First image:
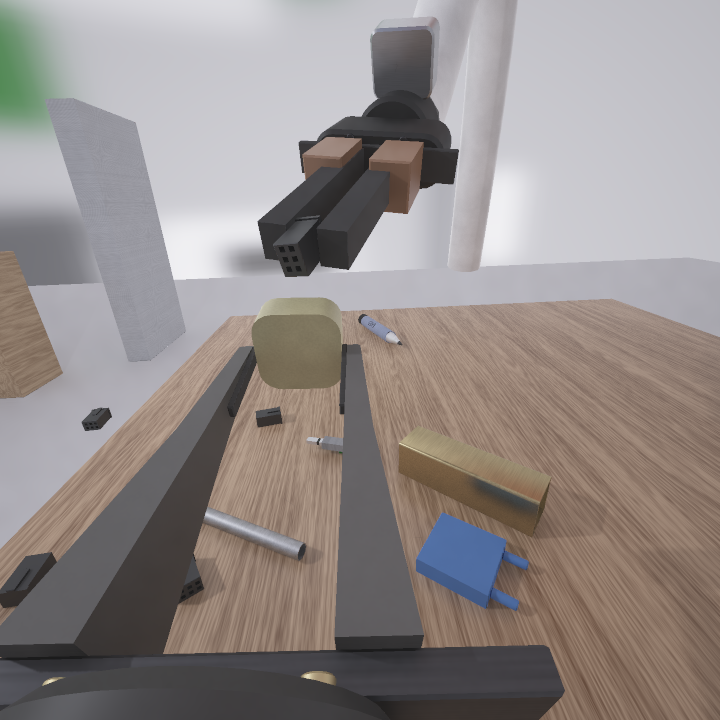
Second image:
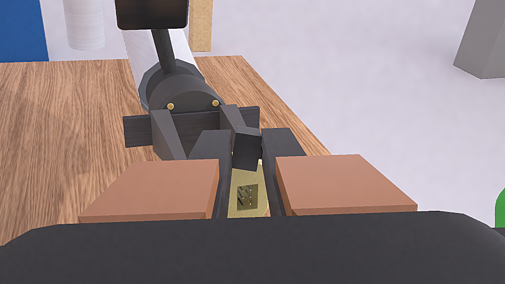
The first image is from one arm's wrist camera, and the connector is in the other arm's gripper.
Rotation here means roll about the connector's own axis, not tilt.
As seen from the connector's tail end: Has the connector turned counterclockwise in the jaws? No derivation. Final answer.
No
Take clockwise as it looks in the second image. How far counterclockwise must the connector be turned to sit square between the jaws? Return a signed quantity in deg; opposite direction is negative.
11
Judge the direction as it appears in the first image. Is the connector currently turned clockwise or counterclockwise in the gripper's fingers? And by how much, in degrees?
11 degrees counterclockwise
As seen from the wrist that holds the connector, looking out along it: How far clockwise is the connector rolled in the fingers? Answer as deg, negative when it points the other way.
11
